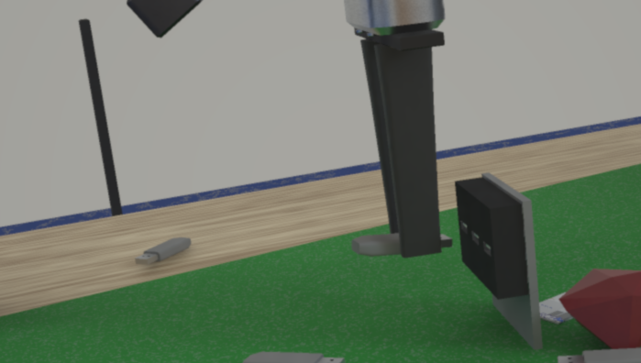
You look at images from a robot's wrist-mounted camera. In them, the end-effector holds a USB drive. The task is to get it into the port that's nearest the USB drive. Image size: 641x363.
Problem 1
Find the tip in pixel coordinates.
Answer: (447, 240)
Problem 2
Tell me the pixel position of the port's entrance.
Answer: (475, 237)
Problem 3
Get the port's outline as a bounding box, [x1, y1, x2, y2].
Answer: [471, 230, 478, 245]
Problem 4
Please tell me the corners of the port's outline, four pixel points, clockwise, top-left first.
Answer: (471, 230), (477, 236), (478, 245), (472, 239)
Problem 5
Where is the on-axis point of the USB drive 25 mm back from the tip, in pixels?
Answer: (404, 243)
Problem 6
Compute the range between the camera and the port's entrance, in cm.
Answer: 53.1 cm
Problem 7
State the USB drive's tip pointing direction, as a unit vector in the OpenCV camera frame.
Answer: [0.94, -0.05, 0.34]
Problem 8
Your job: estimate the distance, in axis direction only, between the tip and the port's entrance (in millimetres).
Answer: 13.6 mm
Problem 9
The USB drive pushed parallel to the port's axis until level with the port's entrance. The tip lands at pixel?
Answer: (472, 236)
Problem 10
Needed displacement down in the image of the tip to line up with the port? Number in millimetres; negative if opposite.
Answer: 0.8
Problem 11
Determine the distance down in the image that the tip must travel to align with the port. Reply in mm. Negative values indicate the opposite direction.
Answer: 0.8
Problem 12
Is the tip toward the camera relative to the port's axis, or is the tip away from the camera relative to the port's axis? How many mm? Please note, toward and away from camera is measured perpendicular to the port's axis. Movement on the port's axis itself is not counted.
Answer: Can't tell exactly from this view: probably between 1.0 mm toward and 9.0 mm away. I'd look again from closer, or from another side.
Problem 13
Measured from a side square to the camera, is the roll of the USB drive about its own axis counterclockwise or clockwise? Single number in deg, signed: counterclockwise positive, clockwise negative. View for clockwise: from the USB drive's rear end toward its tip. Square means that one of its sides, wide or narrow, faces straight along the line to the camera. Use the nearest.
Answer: -15
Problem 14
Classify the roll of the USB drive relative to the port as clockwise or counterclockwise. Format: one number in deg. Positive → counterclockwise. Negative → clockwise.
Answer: 0
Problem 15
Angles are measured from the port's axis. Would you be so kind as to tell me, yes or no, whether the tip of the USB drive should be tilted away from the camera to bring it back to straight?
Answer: No
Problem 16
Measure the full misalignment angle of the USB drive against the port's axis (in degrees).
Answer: 15°
